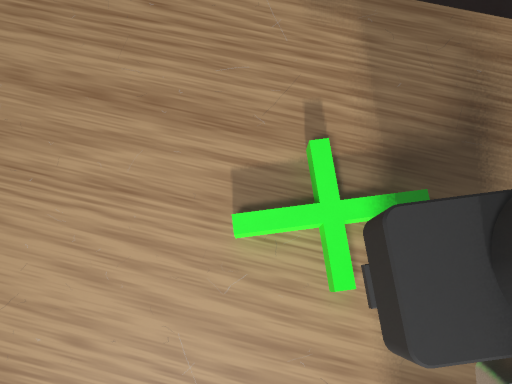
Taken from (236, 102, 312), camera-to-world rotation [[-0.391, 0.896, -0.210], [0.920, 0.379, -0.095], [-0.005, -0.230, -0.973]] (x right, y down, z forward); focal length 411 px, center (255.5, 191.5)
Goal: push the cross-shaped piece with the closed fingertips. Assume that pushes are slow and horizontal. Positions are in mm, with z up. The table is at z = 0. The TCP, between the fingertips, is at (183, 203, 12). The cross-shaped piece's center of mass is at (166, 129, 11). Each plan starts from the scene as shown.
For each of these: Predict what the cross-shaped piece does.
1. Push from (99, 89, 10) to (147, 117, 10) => It slides along with almost no turn.
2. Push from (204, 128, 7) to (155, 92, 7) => It slides, and turns clockwise by about 30° (seen from above).
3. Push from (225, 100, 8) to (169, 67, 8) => It slides, and turns clockwise by about 30° (seen from above).
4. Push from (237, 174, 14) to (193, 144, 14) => It slides along with almost no turn.
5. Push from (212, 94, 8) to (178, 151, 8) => It slides, and turns counterclockwise by about 20° (seen from above).
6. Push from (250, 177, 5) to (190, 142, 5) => It slides along with almost no turn.
